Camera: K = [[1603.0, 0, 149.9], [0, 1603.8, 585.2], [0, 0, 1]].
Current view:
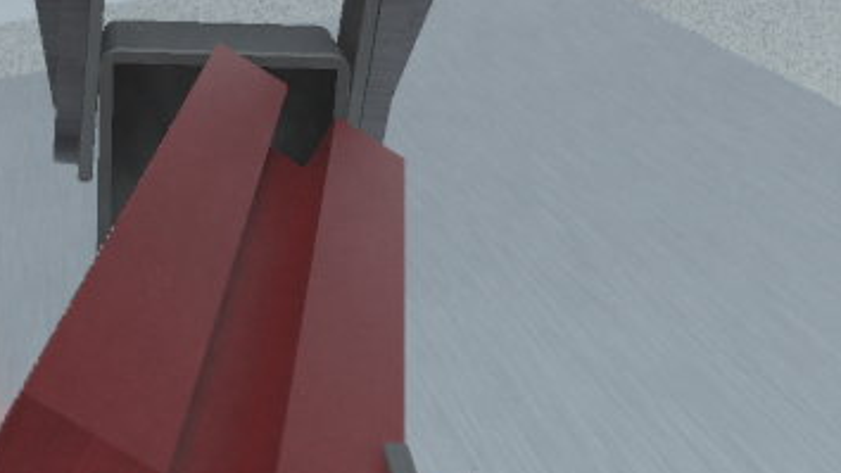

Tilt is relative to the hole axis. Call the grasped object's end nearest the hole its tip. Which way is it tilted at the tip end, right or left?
right
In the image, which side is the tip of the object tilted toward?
Right
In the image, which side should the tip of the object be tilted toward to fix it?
Left
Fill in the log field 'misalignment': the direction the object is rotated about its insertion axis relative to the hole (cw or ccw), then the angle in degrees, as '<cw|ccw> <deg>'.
cw 27.9
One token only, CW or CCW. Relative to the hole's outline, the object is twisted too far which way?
CW
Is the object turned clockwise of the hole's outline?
Yes.
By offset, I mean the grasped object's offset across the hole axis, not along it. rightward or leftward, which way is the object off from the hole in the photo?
rightward
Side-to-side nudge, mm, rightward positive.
-4.4 mm
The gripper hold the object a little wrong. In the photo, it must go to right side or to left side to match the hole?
Left side
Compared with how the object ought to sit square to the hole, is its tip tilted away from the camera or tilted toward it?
Away from the camera
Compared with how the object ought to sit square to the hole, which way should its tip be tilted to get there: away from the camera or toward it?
Toward it
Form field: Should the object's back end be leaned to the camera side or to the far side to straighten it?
The back end should be leaned 2.7° to the far side.
